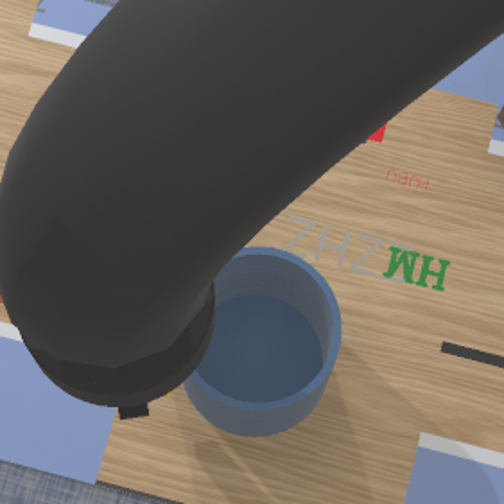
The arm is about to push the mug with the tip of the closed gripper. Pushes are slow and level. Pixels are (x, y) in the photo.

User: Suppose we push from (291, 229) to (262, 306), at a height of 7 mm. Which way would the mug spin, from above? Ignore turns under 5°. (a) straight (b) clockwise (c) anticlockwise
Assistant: a
